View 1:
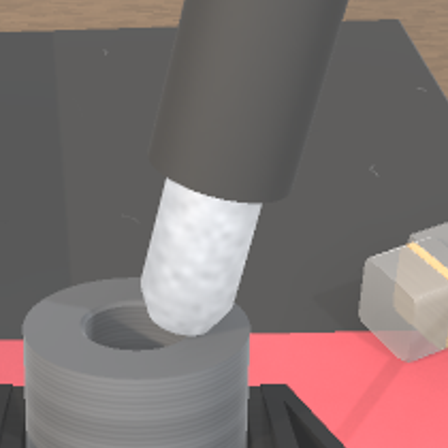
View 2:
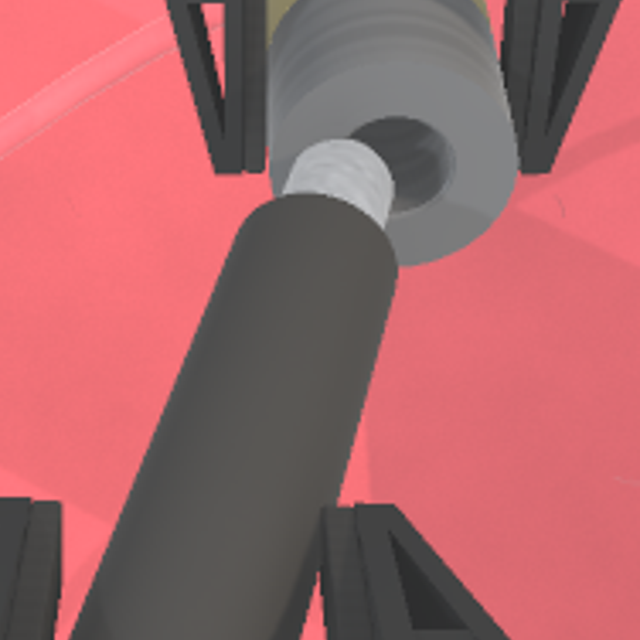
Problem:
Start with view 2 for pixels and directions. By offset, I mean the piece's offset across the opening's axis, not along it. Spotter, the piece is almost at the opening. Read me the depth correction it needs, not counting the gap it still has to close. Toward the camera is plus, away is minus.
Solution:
-0.8 mm

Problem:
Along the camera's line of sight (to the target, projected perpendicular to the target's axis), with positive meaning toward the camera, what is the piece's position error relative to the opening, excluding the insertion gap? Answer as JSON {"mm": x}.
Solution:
{"mm": 0.8}

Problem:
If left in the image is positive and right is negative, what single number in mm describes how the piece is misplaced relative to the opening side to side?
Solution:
+3.7 mm

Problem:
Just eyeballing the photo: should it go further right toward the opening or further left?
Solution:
It should go further right.

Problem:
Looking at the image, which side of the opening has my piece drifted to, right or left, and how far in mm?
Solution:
Left, 3.7 mm

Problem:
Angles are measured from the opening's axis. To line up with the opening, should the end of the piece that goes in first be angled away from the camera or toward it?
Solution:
toward

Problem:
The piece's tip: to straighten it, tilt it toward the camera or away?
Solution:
Toward, by 6°.

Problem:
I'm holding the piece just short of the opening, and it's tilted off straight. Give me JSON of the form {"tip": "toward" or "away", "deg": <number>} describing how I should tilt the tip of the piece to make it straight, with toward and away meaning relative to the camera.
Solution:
{"tip": "toward", "deg": 6}

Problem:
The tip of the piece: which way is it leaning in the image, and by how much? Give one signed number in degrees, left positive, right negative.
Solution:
-12°

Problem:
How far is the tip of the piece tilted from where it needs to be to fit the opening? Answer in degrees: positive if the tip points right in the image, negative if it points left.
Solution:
+12°
